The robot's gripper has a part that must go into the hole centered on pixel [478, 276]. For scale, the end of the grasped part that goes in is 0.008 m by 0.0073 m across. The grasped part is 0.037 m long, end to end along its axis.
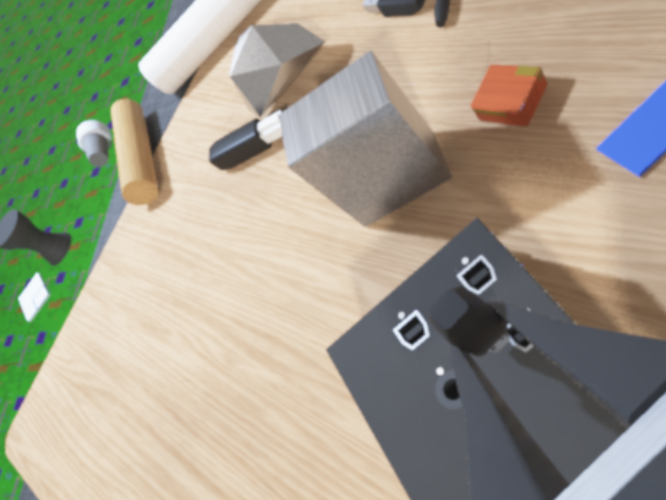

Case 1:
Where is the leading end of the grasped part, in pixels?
(494, 337)

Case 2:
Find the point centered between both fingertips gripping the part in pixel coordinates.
(475, 325)

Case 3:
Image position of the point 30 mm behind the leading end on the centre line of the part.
(458, 315)

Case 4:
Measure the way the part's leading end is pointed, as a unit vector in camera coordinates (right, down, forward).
[0.47, 0.30, 0.83]

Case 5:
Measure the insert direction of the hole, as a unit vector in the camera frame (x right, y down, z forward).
[0.47, 0.30, 0.83]

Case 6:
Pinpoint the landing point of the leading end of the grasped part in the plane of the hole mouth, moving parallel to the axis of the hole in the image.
(499, 341)

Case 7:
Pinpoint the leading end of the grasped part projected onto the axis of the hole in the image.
(472, 270)

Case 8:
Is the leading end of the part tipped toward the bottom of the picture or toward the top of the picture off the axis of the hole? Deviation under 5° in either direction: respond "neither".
neither

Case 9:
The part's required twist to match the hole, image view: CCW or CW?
CW

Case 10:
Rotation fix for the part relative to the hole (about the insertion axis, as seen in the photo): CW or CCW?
CW

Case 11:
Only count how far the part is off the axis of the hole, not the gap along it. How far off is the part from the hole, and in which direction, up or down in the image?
20.6 mm down

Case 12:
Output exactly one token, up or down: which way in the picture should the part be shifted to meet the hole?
up

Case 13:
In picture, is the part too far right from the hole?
Yes

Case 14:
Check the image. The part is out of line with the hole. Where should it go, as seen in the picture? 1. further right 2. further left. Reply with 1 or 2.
2

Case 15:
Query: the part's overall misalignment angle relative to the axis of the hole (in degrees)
0°
